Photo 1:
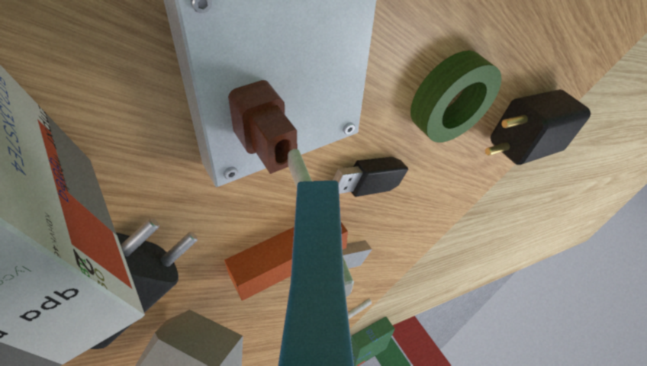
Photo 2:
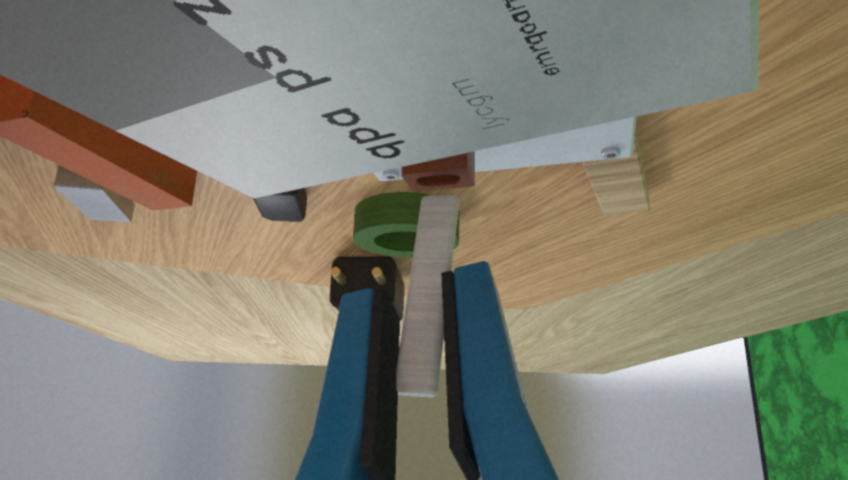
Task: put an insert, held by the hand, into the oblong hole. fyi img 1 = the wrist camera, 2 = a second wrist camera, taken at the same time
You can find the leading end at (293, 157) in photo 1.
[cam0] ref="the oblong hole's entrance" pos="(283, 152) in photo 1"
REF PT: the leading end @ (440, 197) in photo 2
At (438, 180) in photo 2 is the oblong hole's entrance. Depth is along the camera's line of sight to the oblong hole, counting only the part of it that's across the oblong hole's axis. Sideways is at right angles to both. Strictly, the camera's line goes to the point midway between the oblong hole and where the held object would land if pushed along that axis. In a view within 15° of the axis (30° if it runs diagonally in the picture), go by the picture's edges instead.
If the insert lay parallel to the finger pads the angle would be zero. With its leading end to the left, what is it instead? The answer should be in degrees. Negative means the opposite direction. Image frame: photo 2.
-13.7
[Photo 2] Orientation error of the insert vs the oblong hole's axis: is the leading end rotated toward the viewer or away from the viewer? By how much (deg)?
away, 10.0°
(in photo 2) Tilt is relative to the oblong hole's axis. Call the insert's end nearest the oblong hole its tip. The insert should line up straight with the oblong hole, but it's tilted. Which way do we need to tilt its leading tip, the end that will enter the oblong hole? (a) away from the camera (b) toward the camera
b
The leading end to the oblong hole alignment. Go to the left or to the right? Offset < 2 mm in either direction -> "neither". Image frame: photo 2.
neither
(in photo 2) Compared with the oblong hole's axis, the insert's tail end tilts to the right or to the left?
left
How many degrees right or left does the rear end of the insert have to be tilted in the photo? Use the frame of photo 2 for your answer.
5.6° right.
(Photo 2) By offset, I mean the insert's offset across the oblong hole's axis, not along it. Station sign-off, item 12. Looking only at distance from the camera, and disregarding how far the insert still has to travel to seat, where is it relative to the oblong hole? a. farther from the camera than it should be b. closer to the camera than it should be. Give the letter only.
a
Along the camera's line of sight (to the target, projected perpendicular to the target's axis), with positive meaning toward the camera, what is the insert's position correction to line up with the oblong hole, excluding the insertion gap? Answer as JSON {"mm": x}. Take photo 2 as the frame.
{"mm": 1.4}
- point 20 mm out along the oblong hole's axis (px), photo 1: (320, 203)
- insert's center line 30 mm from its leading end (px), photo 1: (331, 252)
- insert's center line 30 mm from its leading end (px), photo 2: (422, 339)
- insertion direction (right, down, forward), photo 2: [0.02, -0.95, 0.32]
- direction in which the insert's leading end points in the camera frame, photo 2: [0.12, -0.87, 0.47]
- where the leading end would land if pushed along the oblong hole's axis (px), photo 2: (440, 183)
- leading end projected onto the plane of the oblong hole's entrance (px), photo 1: (287, 150)
